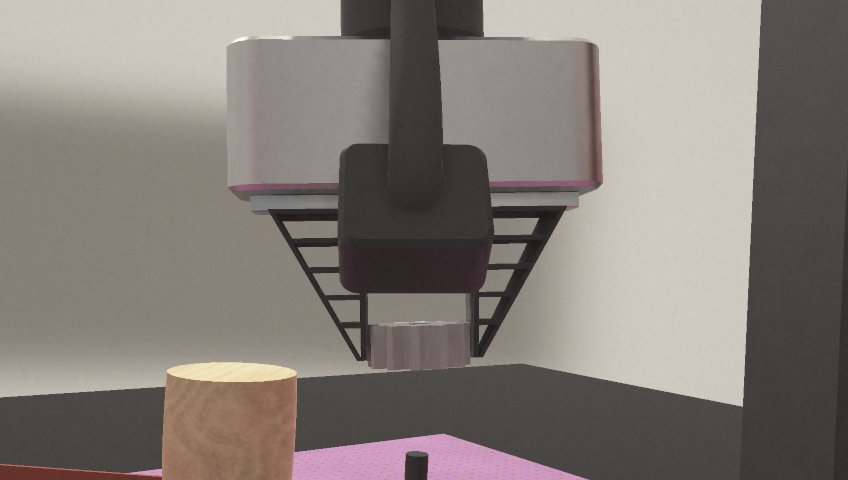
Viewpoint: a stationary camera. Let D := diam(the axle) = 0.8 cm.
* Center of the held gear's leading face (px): (419, 365)
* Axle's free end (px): (417, 453)
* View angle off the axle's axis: 76°
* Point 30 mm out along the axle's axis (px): (421, 367)
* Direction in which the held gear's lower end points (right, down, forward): [0.03, 1.00, -0.05]

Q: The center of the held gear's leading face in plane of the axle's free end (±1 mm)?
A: No
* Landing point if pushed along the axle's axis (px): (415, 451)
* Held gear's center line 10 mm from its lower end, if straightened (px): (420, 336)
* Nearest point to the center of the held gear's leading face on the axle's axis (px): (421, 366)

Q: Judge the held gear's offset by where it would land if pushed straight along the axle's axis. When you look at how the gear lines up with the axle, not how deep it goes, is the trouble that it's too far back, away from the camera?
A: Yes

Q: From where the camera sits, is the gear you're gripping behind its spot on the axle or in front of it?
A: Behind

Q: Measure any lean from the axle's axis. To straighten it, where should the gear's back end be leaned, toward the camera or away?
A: It should be leaned toward the camera.

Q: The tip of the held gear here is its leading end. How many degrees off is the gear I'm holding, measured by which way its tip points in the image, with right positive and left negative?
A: 4°

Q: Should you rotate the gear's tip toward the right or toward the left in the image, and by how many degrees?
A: Toward the left, 4°
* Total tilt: 5°
